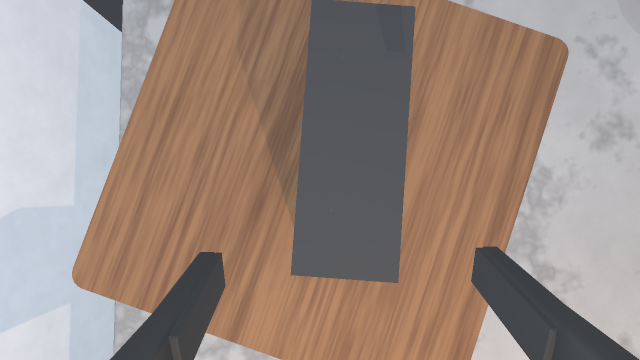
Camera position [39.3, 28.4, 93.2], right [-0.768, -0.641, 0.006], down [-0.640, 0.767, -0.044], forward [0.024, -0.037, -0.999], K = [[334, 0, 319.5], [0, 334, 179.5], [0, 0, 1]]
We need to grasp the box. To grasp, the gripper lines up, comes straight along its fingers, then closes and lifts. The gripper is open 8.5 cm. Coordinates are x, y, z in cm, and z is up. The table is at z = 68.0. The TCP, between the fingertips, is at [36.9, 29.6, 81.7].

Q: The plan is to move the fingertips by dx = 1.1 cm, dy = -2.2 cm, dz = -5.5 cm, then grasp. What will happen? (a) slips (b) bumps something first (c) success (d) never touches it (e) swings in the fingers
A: c
